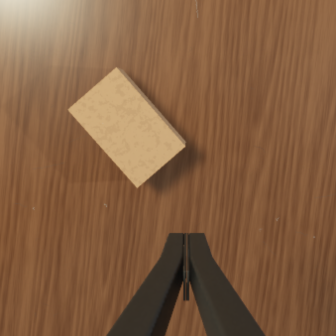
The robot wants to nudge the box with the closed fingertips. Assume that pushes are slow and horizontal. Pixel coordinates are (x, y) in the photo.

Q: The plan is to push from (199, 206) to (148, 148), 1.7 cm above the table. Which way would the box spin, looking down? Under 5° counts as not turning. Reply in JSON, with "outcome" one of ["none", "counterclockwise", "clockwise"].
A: {"outcome": "none"}
